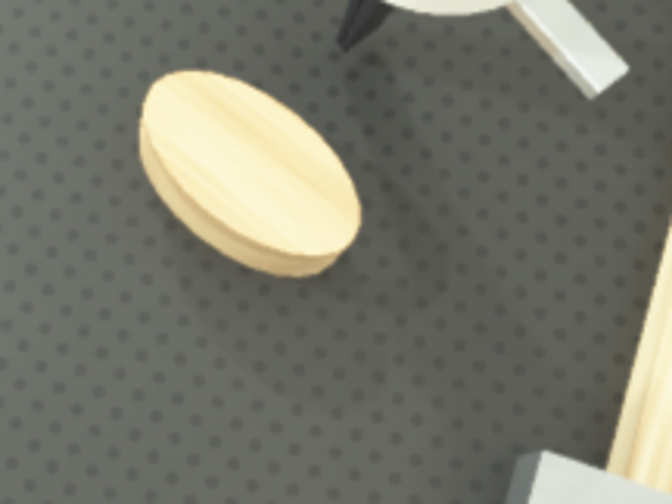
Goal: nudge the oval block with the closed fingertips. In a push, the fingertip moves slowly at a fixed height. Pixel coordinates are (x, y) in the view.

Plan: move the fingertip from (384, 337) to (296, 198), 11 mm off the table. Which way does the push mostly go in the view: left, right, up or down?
up

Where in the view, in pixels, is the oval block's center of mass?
(244, 175)

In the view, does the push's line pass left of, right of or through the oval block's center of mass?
Right of it

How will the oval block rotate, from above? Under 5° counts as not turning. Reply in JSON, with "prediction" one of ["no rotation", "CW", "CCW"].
{"prediction": "CCW"}
